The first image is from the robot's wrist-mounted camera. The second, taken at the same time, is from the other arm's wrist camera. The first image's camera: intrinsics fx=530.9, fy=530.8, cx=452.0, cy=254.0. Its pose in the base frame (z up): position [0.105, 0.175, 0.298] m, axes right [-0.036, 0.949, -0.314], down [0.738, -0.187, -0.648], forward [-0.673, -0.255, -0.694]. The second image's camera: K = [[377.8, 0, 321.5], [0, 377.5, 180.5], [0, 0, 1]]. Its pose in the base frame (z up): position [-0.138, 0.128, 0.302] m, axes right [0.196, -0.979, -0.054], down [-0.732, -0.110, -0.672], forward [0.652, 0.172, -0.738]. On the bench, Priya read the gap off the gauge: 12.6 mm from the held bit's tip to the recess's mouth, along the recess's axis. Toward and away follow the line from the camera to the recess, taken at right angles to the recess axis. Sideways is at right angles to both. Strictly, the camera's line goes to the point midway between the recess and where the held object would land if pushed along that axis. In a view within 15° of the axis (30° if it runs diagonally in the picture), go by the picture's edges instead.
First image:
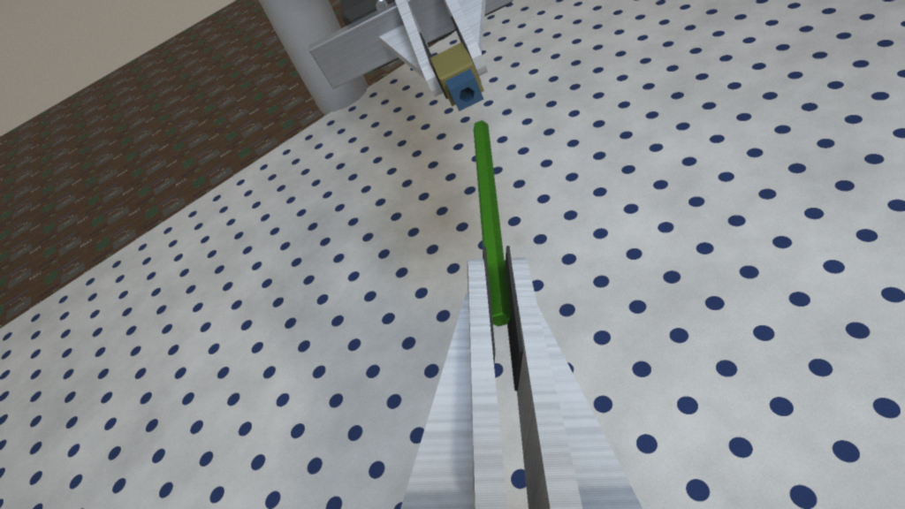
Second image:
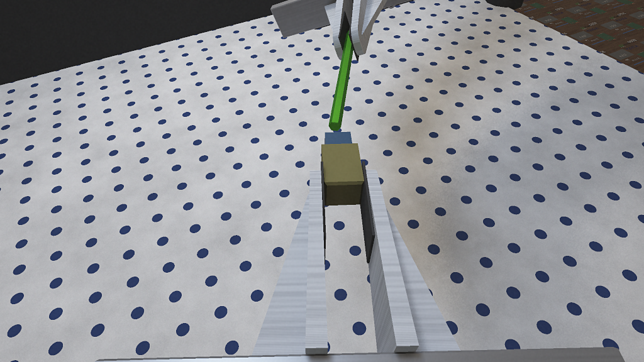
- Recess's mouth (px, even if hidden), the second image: [337, 140]
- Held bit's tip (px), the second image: [334, 127]
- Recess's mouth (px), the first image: [466, 94]
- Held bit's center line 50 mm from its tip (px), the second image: [347, 56]
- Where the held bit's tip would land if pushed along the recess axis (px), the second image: [337, 150]
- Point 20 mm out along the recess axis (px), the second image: [332, 105]
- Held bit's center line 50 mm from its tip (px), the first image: [492, 245]
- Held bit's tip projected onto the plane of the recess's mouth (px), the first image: [471, 107]

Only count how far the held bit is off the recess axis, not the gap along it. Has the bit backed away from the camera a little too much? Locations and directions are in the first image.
Yes

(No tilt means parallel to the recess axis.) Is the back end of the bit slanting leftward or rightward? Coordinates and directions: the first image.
It slants leftward.

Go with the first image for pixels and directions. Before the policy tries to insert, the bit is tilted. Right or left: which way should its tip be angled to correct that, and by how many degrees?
Left, 11 degrees
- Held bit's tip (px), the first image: [480, 126]
